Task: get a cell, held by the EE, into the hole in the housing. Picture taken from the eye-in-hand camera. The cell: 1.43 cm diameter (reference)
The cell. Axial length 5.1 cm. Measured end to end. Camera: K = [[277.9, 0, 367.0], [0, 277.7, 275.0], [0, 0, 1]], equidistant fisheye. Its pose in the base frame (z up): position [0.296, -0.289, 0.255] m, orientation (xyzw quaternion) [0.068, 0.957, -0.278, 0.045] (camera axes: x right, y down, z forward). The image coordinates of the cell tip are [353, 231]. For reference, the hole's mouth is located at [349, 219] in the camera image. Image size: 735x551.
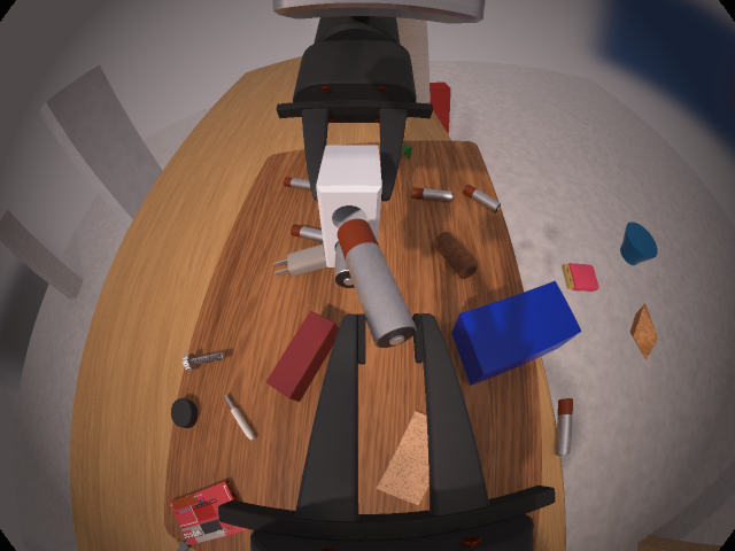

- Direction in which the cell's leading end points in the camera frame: [-0.30, -0.76, 0.57]

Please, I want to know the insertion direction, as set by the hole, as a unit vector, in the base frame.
[-0.09, -0.99, -0.08]
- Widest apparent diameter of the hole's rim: 35 px
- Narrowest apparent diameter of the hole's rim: 26 px
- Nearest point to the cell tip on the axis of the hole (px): [348, 236]
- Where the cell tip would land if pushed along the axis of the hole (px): [354, 214]

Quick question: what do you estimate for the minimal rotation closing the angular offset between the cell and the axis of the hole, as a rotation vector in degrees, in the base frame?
[2, 1, -17]

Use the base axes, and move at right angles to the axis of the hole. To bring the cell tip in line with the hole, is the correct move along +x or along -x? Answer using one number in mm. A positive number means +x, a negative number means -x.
+3

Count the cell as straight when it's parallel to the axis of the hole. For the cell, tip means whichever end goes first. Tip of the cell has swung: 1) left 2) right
1

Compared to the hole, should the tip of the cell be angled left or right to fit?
Right.
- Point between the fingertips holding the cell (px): [389, 315]
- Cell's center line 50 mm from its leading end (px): [396, 338]

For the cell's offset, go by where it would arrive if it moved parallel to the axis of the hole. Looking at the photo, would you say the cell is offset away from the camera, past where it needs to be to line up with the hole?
No
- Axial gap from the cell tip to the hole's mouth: 11 mm

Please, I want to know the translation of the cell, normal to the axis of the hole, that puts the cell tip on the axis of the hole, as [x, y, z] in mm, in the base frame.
[2.5, 0.0, -2.5]
